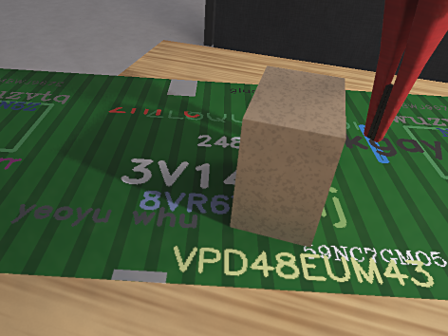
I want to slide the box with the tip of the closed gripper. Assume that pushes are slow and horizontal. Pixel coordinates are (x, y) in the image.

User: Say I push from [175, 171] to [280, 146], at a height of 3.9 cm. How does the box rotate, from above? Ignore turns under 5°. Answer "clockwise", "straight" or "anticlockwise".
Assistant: anticlockwise
